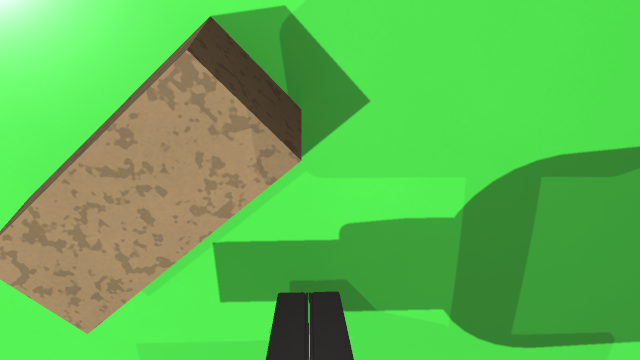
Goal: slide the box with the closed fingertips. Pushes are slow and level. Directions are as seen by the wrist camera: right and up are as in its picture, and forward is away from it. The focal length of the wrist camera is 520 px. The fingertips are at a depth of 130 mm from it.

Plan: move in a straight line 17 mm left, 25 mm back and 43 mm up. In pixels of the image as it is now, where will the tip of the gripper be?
(221, 120)

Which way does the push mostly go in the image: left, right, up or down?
up

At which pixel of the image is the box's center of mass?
(146, 181)

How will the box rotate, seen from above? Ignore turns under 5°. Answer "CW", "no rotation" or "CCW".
CCW

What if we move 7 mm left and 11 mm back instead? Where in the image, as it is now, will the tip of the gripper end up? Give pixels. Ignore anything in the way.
(276, 317)

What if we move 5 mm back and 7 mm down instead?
(308, 339)

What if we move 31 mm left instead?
(183, 304)
